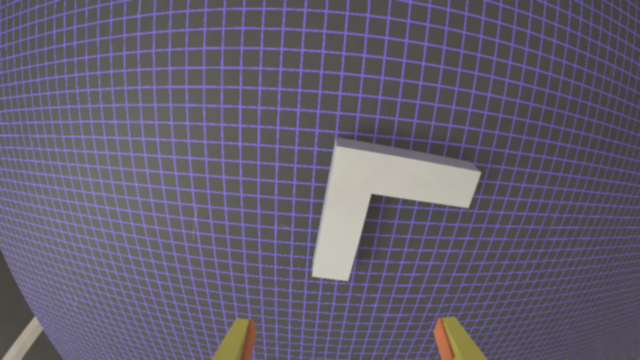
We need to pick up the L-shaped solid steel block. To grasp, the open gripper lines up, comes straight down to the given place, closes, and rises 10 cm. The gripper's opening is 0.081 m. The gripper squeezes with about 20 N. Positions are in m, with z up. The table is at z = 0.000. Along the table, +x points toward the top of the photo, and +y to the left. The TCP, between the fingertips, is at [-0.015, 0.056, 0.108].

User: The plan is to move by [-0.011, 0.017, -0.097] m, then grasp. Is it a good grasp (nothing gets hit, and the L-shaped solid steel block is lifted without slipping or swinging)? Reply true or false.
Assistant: false
